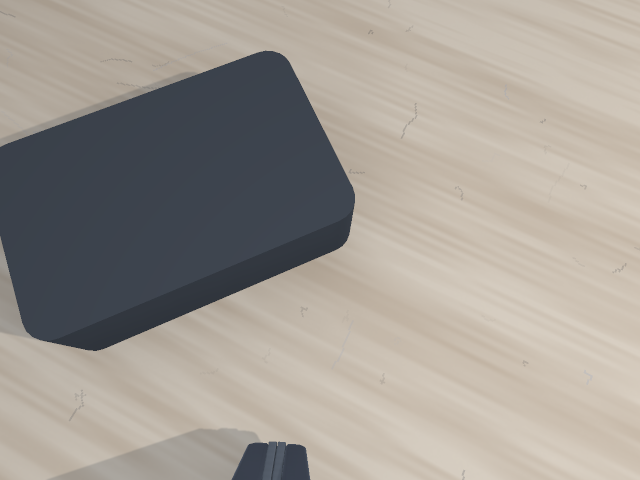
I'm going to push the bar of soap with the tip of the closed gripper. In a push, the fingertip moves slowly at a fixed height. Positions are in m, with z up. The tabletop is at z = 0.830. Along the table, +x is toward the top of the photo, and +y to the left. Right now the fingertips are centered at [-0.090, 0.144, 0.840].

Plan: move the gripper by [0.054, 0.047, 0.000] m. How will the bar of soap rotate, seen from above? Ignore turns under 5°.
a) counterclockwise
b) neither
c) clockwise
c
